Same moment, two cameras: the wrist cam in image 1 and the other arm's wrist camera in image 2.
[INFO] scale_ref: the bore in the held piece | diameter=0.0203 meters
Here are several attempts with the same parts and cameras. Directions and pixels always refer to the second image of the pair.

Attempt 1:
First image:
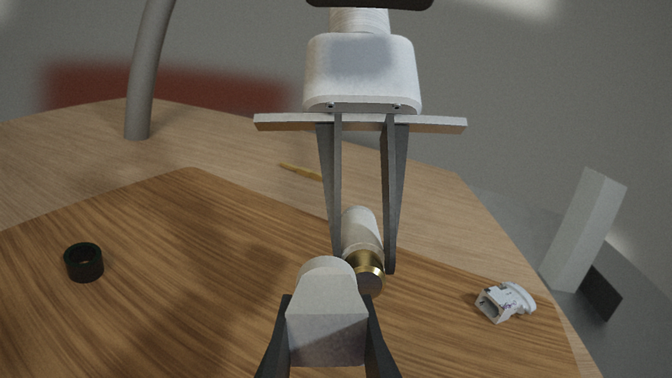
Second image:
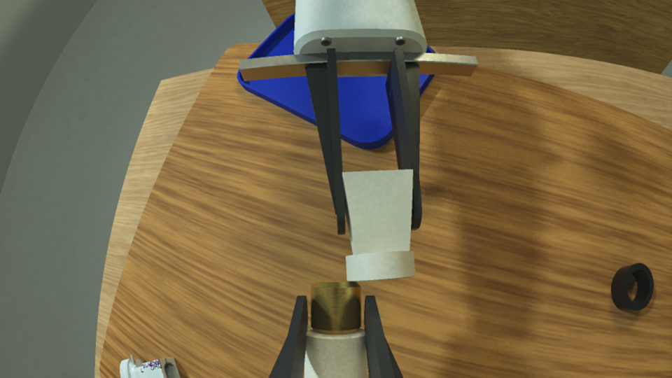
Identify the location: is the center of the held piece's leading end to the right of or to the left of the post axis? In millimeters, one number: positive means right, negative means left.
17.6
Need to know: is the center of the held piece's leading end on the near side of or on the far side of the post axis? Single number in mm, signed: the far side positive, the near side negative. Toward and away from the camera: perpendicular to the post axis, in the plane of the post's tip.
-2.0
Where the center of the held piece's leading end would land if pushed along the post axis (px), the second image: [381, 281]

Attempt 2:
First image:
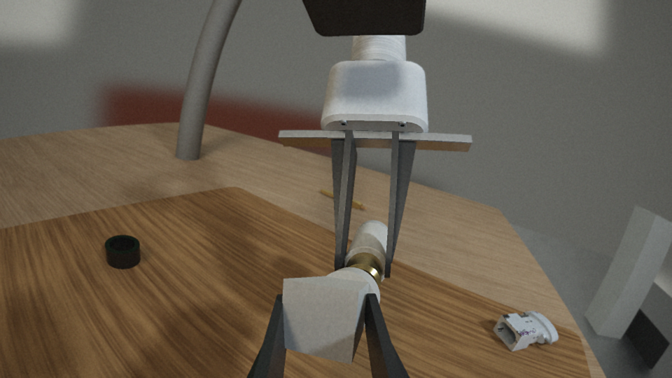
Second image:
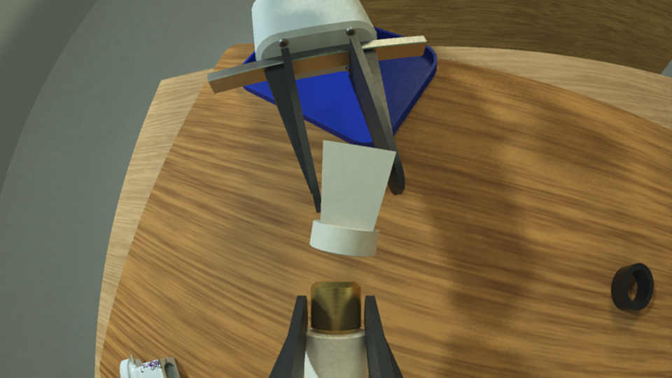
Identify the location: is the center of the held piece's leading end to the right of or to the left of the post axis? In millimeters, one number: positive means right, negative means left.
2.6
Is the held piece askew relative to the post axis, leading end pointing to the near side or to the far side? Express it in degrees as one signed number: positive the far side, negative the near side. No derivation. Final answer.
14
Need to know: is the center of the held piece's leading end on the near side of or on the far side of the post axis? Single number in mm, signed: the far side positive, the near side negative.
0.0
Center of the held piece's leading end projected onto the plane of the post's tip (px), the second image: [342, 281]

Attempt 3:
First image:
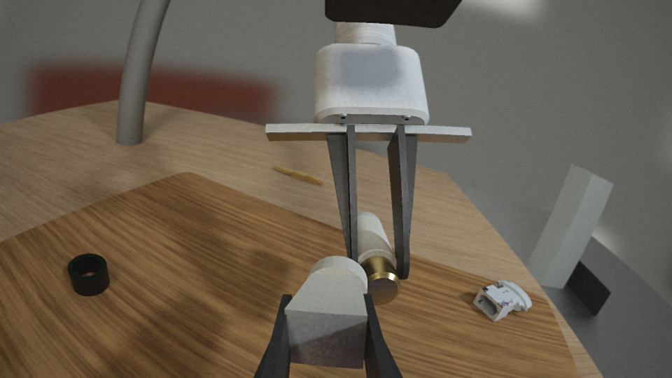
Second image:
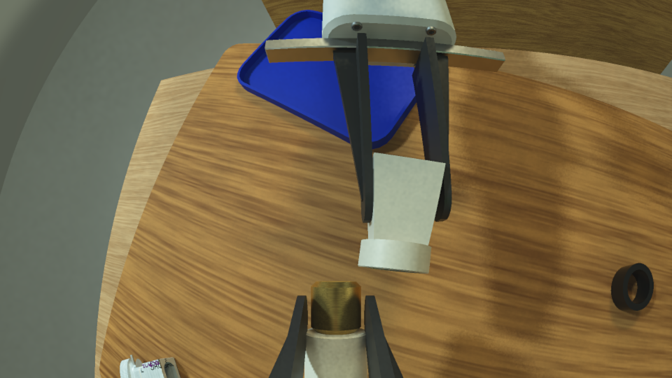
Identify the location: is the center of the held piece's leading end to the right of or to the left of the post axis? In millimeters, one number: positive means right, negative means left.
21.8
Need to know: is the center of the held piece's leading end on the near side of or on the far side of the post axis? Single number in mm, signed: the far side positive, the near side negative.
-7.2
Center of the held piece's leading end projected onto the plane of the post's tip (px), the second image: [393, 281]

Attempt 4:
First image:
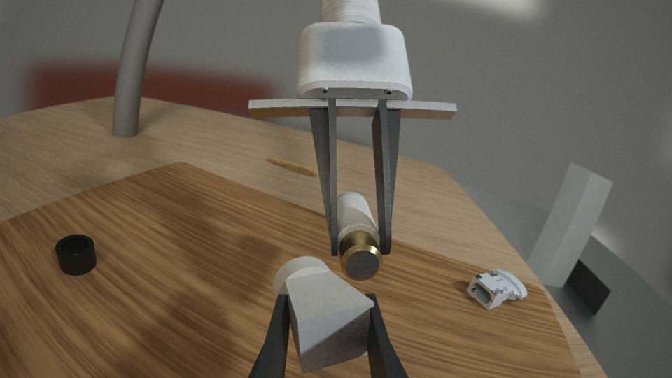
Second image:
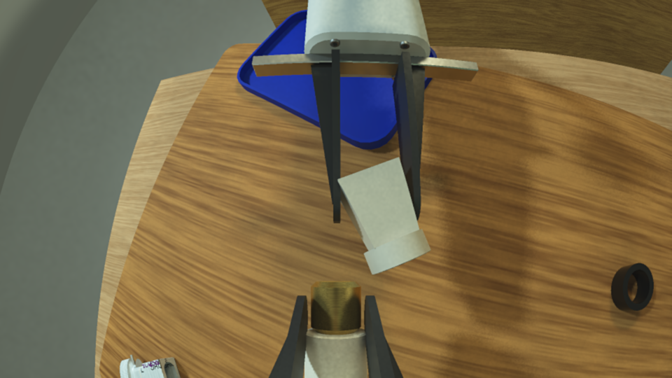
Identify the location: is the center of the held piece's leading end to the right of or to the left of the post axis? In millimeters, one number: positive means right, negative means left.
26.6
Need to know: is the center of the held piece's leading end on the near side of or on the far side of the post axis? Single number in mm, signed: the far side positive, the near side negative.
7.2
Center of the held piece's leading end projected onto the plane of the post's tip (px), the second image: [402, 279]
